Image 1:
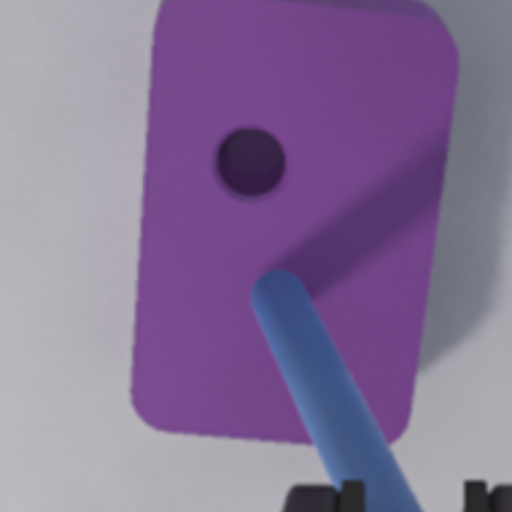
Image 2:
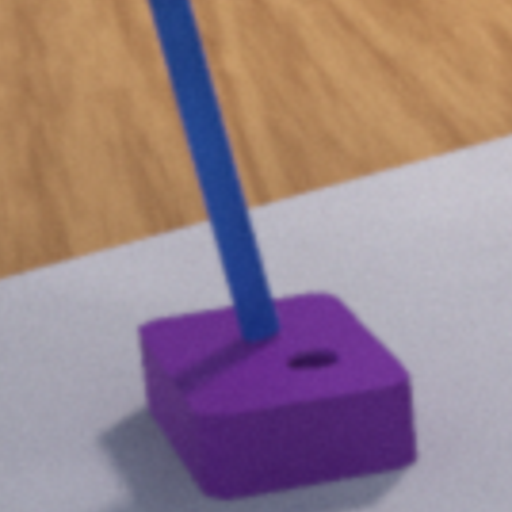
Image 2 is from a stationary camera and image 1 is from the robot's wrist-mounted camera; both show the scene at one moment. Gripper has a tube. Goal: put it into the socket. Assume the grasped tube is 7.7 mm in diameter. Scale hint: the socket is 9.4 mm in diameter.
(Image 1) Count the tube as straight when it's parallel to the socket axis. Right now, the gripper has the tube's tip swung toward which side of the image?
Left

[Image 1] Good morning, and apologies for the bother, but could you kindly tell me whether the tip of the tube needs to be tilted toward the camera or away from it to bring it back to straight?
Away

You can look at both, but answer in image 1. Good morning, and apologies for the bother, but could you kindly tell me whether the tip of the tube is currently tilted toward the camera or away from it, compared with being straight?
Toward

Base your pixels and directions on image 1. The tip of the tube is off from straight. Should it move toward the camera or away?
away

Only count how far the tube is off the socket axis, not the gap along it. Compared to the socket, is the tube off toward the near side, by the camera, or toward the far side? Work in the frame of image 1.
Toward the far side, 18.4 mm.

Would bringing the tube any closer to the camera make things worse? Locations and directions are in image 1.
No

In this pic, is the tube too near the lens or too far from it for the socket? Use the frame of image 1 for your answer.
Too far

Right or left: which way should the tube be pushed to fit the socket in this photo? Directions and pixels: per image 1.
It should be pushed to the left.

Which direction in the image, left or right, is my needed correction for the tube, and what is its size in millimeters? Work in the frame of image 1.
Left, 2.9 mm

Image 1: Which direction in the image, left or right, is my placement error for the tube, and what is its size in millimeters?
Right, 2.9 mm
